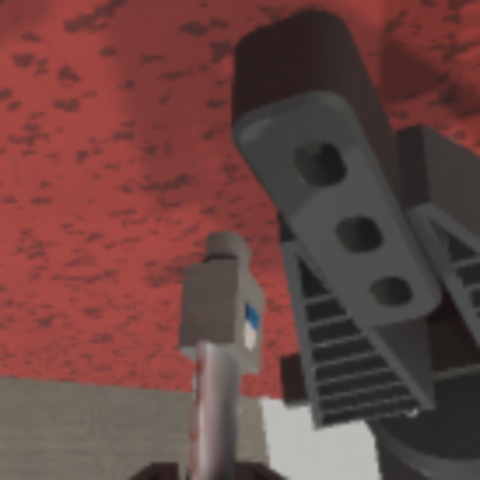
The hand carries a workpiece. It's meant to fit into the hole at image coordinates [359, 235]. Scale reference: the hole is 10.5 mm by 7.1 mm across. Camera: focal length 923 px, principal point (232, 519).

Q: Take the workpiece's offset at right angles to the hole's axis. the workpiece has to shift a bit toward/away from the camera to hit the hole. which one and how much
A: away, 4 mm
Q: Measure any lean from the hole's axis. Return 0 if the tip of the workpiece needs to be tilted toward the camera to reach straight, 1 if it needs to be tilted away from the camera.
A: 1
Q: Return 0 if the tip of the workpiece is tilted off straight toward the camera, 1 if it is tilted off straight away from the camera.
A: 0
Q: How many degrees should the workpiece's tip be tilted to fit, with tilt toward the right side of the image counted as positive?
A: -4°
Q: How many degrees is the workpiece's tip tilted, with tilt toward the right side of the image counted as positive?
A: 4°
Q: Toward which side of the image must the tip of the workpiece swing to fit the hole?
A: Left
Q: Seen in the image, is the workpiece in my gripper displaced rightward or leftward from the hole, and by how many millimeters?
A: Leftward, 22 mm
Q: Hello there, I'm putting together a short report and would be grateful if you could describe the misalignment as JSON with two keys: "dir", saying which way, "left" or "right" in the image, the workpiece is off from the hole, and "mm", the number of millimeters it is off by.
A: {"dir": "left", "mm": 22}
